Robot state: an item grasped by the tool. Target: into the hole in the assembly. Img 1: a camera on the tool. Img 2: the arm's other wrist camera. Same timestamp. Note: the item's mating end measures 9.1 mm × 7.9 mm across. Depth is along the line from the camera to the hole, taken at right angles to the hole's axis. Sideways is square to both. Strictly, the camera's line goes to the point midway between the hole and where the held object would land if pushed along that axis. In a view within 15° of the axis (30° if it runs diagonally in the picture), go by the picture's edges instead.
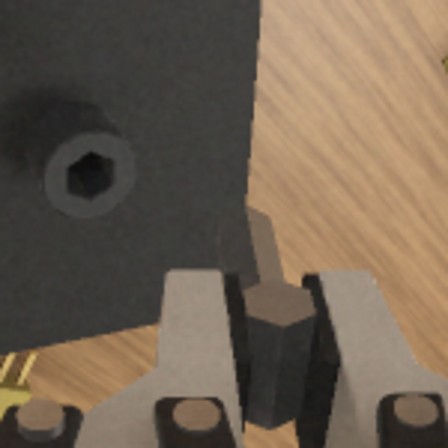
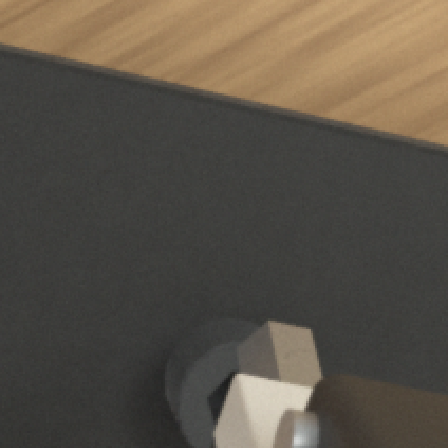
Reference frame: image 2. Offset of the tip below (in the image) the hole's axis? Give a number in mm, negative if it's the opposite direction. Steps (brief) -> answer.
Tip at (277, 353), hole at (242, 405)
Gap along the axis ≈ 30.4 mm
Pushed straight in, it lands at (227, 289)
Its miss has a component of 116.5 px toward the top of the picture
Scale that way ≈ 7.54 px/mm
Offset = 116.5 / 7.54 = 15.5 mm
Answer: -15.5
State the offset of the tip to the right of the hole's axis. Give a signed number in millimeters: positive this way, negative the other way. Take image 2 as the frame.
-2.5
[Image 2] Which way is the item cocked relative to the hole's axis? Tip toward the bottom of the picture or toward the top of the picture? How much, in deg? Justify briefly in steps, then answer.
Tip at (277, 353)
10 mm back along its center line: (288, 407)
If it were straight, that would be at (298, 380)
The difference has a component of 28.9 px toward the bottom of the picture
At about 9.65 px/mm, that's 28.9 / 9.65 = 3.0 mm
Its back end leans asin(3.0 / 10) = 17° that way, so its tip points toward the top of the picture
Answer: Up, 17°
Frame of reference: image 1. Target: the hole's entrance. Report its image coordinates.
(90, 176)
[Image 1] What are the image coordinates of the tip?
(242, 227)
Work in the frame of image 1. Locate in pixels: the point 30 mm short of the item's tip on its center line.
(266, 359)
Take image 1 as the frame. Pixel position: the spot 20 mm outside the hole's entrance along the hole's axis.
(127, 239)
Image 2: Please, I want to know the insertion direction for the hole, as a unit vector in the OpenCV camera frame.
[-0.08, -0.29, 0.95]
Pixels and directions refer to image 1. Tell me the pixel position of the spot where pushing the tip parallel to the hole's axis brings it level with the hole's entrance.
(170, 134)
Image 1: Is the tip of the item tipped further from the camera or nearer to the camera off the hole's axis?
Further
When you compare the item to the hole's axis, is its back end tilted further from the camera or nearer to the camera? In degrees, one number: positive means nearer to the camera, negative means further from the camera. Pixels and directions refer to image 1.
10
